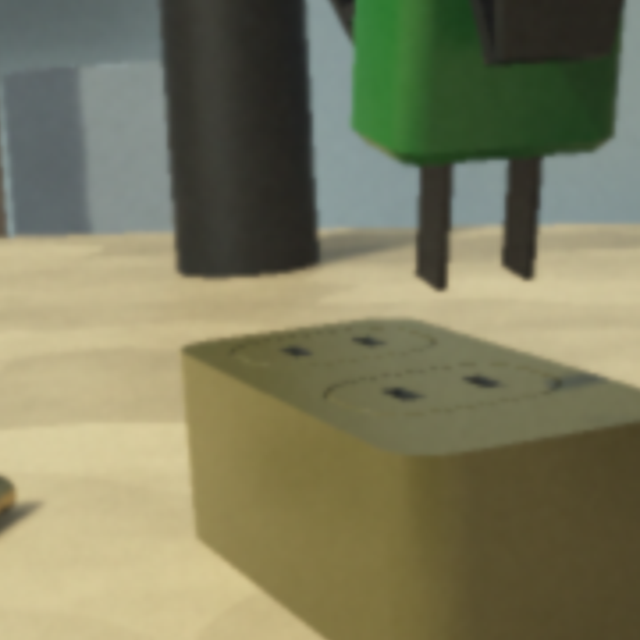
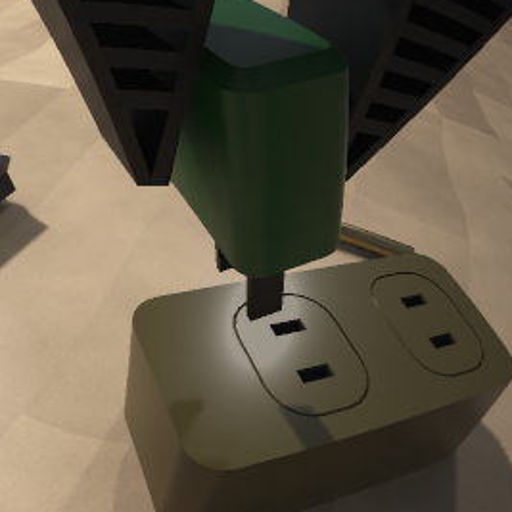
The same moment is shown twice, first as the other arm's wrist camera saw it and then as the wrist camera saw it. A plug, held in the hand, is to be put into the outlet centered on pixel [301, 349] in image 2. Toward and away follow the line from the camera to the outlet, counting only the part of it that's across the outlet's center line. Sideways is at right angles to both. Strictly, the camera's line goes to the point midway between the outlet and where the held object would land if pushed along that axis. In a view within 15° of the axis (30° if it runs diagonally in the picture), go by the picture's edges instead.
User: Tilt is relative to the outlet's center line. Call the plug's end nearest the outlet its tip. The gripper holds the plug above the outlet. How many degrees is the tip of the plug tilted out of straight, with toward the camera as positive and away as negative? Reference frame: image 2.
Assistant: -8°

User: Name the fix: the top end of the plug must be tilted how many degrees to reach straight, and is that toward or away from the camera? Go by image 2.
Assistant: 8 degrees away from the camera

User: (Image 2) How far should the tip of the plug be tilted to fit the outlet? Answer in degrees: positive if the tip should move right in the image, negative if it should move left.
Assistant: -9°

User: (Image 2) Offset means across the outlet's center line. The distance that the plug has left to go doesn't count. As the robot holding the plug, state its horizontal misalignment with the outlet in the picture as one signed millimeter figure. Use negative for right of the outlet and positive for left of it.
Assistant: +13.7 mm

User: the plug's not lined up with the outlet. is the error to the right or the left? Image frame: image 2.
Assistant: to the left
